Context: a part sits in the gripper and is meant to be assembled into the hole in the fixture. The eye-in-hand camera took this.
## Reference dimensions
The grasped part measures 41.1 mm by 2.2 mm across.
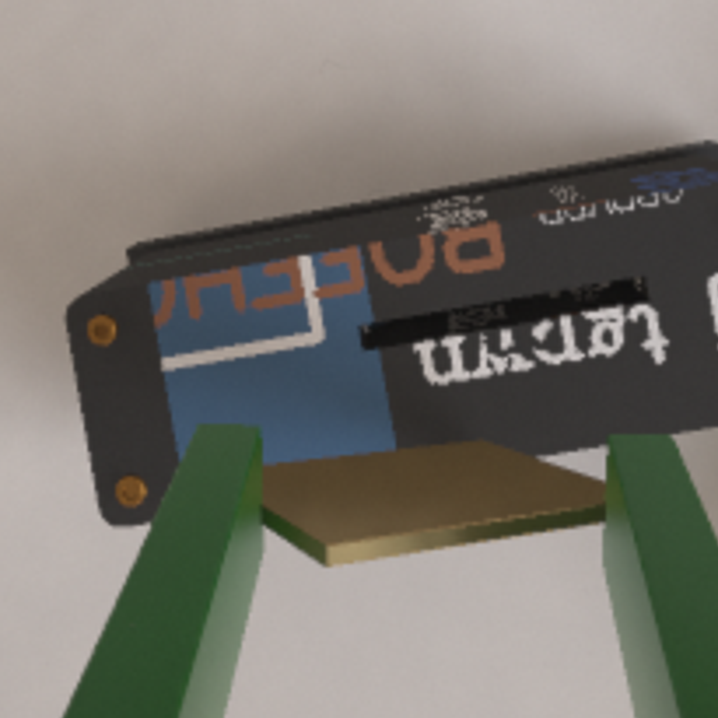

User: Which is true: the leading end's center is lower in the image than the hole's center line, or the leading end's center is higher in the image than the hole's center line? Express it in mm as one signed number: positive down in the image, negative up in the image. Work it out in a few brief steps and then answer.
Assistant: Leading end at (352, 462), hole at (503, 313)
Gap along the axis ≈ 11.4 mm
Pushed straight in, it lands at (358, 436)
Its miss has a component of 124.5 px down in the image
Scale that way ≈ 6.82 px/mm
Offset = 124.5 / 6.82 = 18.3 mm
=> 18.3
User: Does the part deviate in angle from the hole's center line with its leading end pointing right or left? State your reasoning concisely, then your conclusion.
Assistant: Leading end at (352, 462)
30 mm back along its center line: (458, 510)
If it were straight, that would be at (330, 551)
The difference has a component of 126.6 px right
At about 8.77 px/mm, that's 126.6 / 8.77 = 14.4 mm
Its tail end leans asin(14.4 / 30) = 29° that way, so its leading end points left
=> Left
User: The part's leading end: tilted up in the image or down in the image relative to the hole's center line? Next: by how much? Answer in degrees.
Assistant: 6° down
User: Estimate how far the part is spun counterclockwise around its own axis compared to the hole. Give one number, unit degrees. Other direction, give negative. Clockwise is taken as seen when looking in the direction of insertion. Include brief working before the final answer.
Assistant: Across its leading end, its midline runs from (352, 454) to (352, 470)
Matched to the hole, that would run from (350, 454) to (353, 470)
So it's rolled about 11° clockwise
=> -11
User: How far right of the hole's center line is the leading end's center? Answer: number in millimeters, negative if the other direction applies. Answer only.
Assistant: -21.3
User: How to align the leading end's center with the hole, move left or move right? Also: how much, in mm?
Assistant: 21.3 mm right
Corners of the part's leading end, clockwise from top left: (207, 470), (480, 439), (481, 455), (207, 488)
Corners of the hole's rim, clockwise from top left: (357, 325), (644, 275), (649, 301), (362, 351)
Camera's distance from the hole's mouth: 17.9 cm
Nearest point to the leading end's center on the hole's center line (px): (507, 331)
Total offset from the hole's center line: 28.1 mm
